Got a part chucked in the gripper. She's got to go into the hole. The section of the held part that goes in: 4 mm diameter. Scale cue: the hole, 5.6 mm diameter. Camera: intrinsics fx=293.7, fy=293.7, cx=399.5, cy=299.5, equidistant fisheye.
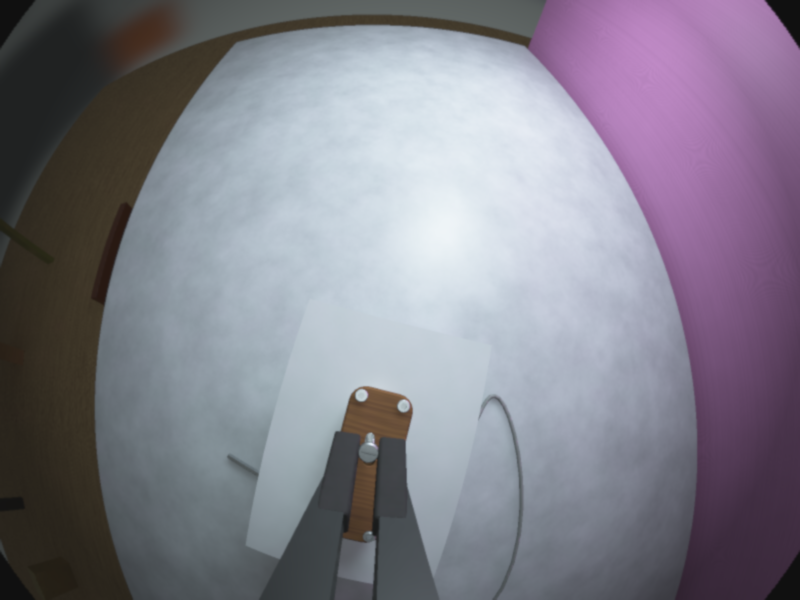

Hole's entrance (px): [368, 460]
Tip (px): [370, 437]
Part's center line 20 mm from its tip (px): [369, 446]
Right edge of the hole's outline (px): [374, 460]
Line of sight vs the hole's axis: 12°
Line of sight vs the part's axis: 11°
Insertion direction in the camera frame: [-0.08, 0.34, 0.94]
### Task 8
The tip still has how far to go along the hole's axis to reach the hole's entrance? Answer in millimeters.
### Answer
Unclear when looking along the axis: roughly 0 to 4 mm. A look from the side would help.
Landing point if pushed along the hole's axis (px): [370, 436]
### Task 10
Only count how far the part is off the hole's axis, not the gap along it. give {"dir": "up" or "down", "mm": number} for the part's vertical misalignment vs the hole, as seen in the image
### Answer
{"dir": "up", "mm": 11.7}
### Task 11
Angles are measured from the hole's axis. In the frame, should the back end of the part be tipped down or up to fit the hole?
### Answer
up
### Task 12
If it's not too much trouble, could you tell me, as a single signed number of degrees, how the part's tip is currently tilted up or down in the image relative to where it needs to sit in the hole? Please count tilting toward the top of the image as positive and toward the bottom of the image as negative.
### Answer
+4°
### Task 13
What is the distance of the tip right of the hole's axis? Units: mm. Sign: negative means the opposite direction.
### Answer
0.6
